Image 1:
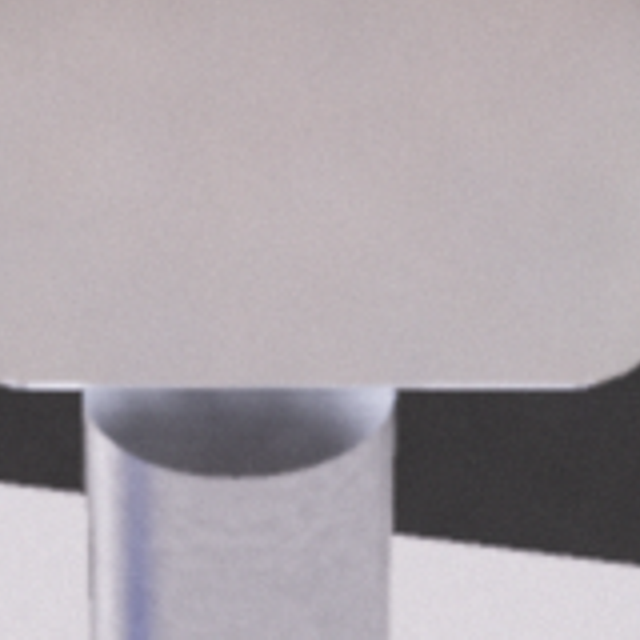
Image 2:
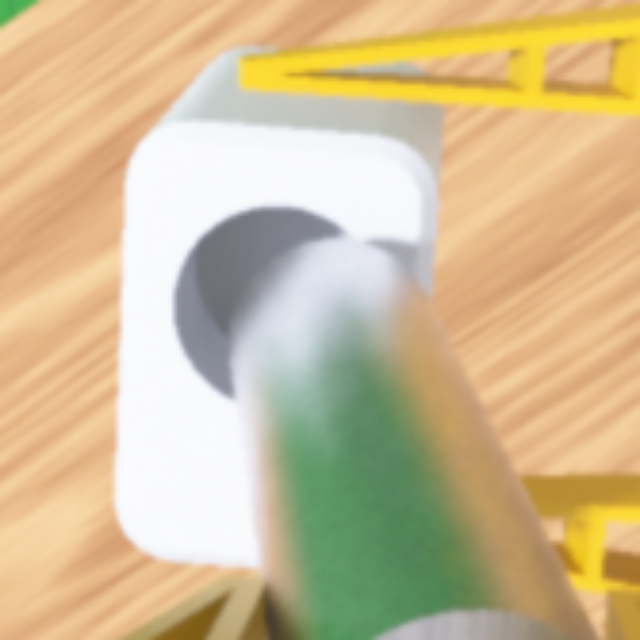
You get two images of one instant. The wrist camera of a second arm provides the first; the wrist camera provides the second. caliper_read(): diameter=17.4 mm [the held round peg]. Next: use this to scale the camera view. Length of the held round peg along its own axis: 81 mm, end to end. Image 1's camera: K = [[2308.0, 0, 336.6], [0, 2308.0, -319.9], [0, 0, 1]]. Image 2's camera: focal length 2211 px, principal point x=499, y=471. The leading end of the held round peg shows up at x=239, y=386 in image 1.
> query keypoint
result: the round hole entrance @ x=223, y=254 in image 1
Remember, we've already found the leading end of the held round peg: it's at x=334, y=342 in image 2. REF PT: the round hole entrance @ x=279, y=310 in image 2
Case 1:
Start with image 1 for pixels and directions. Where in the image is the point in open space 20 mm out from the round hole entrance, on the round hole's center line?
x=225, y=524
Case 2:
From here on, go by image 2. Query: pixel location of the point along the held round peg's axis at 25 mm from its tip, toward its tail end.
x=361, y=431
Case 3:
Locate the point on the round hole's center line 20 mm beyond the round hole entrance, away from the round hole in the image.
x=257, y=372
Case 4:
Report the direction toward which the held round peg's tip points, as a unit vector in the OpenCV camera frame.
[-0.15, -0.31, 0.94]
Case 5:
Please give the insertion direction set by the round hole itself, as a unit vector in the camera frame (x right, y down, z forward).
[-0.01, -0.30, 0.95]
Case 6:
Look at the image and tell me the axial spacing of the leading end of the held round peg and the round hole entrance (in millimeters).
5.2 mm
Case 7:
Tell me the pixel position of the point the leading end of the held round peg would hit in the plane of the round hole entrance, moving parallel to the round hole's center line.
x=337, y=327
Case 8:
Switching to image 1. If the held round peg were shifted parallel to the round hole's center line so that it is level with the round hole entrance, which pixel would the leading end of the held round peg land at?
x=239, y=311
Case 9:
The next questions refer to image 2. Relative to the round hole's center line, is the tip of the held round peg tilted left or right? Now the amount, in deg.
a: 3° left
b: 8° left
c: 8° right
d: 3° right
b
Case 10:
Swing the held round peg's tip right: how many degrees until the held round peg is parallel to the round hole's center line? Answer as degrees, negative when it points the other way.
+8
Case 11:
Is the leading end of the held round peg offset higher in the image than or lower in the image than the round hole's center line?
lower
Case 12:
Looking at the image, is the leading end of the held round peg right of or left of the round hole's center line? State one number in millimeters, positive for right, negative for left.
+4.9
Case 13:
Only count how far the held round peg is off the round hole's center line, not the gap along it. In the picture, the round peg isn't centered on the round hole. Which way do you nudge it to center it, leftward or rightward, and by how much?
Leftward, 4.9 mm
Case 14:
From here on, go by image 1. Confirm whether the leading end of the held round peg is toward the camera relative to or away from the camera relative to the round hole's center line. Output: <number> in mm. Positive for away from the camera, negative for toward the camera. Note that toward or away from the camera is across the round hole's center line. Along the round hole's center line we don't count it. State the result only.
-5.1
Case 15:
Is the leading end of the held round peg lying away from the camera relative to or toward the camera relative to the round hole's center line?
toward
